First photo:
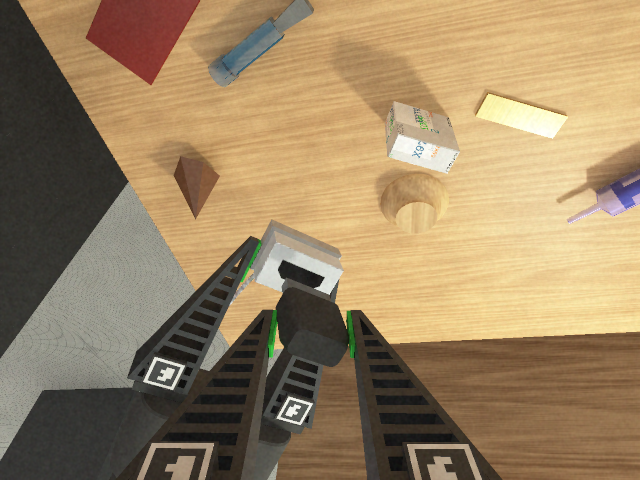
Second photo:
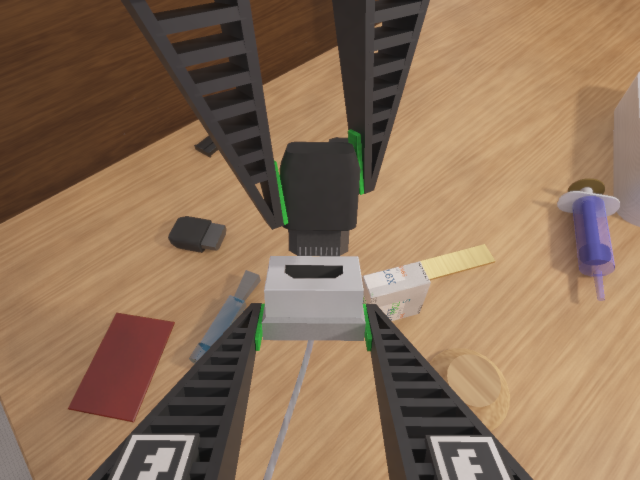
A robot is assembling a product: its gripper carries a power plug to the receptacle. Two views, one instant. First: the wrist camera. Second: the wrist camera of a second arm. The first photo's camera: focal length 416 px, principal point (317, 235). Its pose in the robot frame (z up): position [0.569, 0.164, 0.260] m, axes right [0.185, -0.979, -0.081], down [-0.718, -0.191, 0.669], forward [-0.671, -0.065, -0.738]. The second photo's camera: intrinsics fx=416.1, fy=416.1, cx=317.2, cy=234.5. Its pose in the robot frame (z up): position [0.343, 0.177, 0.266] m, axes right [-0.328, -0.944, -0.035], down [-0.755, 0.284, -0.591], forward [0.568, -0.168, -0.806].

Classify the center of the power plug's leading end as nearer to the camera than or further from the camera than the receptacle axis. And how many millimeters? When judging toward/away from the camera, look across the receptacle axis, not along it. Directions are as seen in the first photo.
3 mm further
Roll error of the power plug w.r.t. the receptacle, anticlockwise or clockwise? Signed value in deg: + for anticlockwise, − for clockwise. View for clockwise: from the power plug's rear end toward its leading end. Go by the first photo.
0
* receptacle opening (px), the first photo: (299, 276)
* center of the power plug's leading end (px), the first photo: (303, 293)
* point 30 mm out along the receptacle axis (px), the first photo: (308, 312)
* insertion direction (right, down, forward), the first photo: [-0.16, -0.39, 0.91]
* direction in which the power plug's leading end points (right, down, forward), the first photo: [-0.16, -0.39, 0.91]
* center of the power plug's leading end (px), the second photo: (318, 250)
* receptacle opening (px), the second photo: (314, 271)
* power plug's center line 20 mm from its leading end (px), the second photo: (319, 201)
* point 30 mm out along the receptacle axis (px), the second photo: (314, 201)
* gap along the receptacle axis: 11 mm
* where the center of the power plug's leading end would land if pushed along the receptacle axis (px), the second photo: (318, 274)
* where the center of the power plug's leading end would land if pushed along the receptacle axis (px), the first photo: (300, 281)
